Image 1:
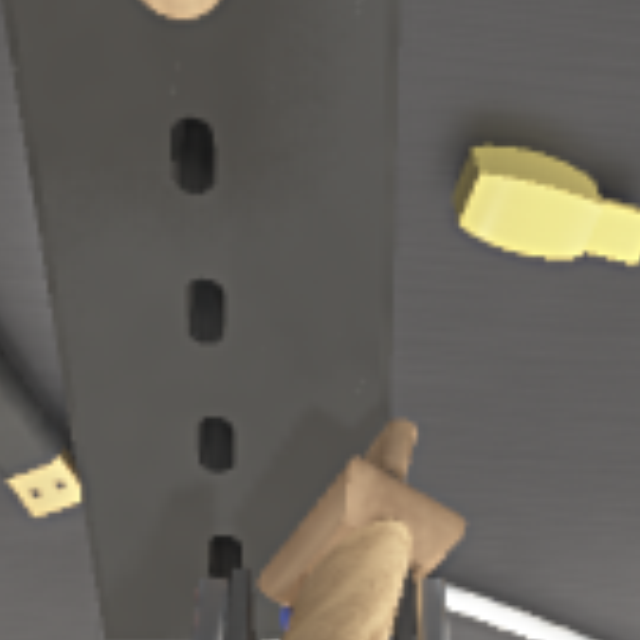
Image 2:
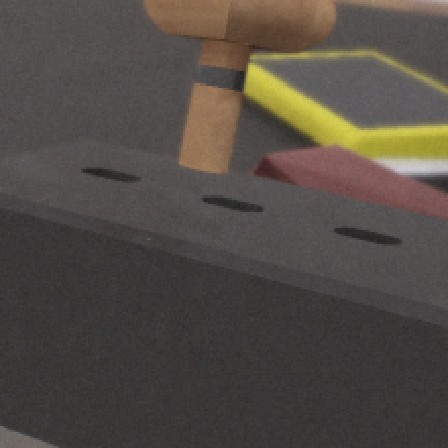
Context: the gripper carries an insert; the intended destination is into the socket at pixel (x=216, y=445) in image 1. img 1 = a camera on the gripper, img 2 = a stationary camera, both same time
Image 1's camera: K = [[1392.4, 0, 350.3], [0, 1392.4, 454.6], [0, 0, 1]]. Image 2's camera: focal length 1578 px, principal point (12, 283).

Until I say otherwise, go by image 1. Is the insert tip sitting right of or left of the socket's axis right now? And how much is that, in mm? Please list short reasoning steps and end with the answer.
Tip at (392, 441), socket at (216, 445)
Gap along the axis ≈ 10.2 mm
Pushed straight in, it lands at (390, 393)
Its miss has a component of 172.2 px right
Scale that way ≈ 7.51 px/mm
Offset = 172.2 / 7.51 = 22.9 mm
So: right, 22.9 mm

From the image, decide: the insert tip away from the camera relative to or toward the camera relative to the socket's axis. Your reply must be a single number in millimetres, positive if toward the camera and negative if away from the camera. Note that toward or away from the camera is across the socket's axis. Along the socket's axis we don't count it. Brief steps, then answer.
Image 1: tip at (392, 441), socket at (216, 445)
Image 2: tip at (202, 169), socket at (232, 203)
Let g be the gap along the axis, d the offset away from image 1's camera, and s the offset to the right in image 1
s ≈ 22.9 mm
In image 1 it looks -3.1 mm out along the axis: 0.63 g + 0.77 d - 0.07 s = -3.1
In image 2 it looks 3.9 mm out along the axis: 0.97 g + 0.13 d - 0.2 s = 3.9
Solving: g = 10.1 mm, d = -10.2 mm
So: +10.2

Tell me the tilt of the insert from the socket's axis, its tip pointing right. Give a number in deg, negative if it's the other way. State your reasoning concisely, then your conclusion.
Tip at (392, 441)
30 mm back along its center line: (341, 610)
If it were straight, that would be at (398, 613)
The difference has a component of 56.8 px left
At about 9.15 px/mm, that's 56.8 / 9.15 = 6.2 mm
Its rear end leans asin(6.2 / 30) = 12° that way, so its tip points right
So: +12

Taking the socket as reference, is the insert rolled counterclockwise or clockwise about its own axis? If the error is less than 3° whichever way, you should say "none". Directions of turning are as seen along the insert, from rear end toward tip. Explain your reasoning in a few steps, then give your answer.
Across its tip, its midline runs from (380, 434) to (404, 448)
Matched to the socket, that would run from (378, 439) to (406, 443)
So it's rolled about 29° clockwise
So: clockwise

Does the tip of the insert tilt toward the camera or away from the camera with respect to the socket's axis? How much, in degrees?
toward, 1°

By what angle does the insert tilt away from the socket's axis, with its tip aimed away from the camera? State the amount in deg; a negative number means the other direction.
-1
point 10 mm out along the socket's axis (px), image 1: (210, 493)
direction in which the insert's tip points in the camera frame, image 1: [0.21, -0.62, 0.75]
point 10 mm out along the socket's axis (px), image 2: (239, 135)
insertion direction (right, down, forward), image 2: [-0.06, 0.95, 0.30]
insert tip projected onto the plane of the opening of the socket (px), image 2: (194, 246)

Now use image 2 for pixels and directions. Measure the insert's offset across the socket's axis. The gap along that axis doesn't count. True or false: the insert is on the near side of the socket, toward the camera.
True

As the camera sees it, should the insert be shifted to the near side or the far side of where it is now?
the far side
